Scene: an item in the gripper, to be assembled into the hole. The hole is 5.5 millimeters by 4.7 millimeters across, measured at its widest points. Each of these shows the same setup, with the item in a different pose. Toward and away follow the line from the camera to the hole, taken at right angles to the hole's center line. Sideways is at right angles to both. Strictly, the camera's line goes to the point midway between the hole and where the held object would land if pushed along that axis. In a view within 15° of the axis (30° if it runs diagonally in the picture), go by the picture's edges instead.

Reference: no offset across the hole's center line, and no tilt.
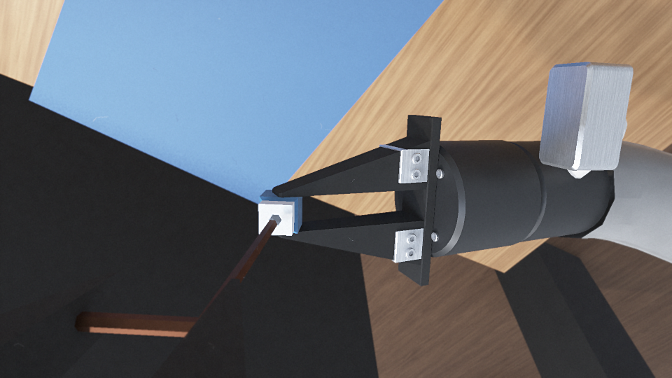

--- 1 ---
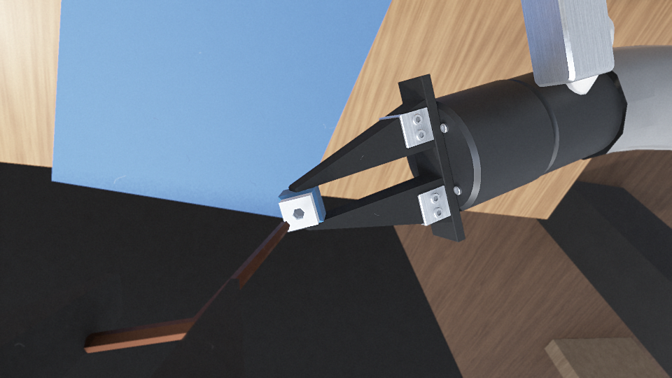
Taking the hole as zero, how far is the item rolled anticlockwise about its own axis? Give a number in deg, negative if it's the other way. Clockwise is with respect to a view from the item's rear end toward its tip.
-2
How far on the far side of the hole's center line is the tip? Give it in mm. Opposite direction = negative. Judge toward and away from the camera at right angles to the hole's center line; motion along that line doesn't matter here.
+3.5

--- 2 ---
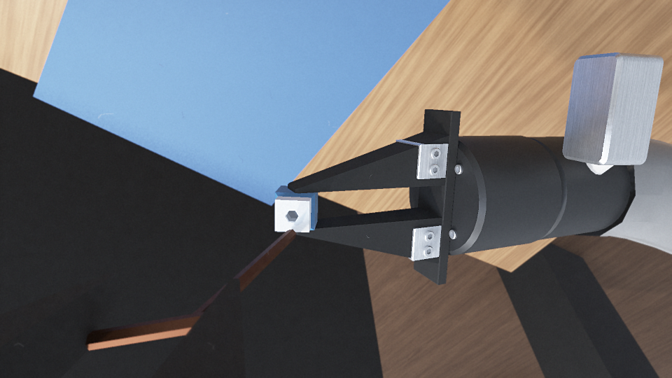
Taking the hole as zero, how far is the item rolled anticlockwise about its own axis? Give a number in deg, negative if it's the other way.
+15
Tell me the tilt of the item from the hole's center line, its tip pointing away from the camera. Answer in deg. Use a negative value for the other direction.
0
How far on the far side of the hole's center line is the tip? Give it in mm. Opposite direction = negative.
+6.4

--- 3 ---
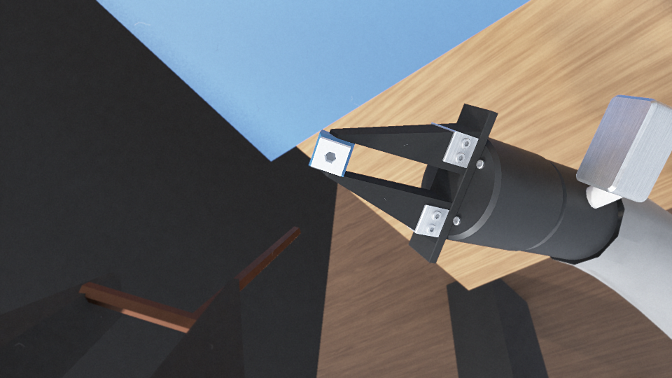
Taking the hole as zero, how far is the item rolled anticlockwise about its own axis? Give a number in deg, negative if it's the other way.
+7
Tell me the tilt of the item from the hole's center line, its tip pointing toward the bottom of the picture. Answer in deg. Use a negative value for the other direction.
+3
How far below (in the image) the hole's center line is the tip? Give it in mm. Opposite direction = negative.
+28.6

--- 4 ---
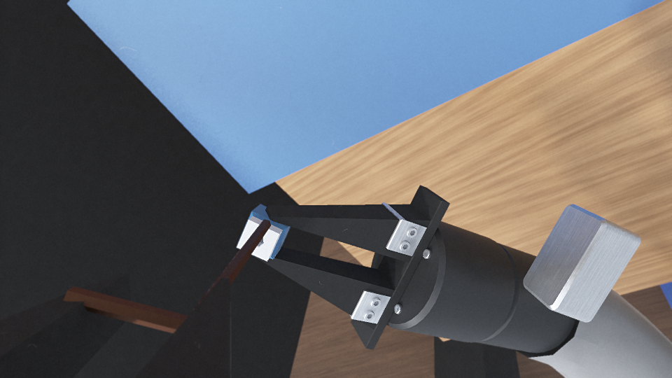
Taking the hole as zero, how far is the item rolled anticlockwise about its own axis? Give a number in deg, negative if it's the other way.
+10
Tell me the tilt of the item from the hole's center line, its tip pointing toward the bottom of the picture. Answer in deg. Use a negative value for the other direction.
-2
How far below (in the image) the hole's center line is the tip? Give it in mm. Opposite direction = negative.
-8.3

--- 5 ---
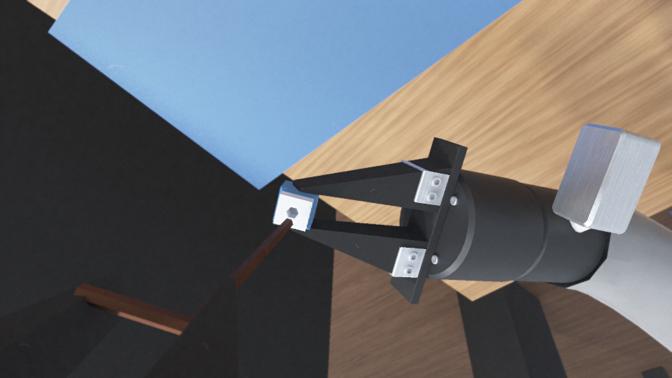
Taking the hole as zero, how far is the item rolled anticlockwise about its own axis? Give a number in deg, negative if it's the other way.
+1
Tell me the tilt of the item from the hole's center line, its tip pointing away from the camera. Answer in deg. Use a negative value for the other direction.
-4
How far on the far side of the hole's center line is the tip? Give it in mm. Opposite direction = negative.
+1.6
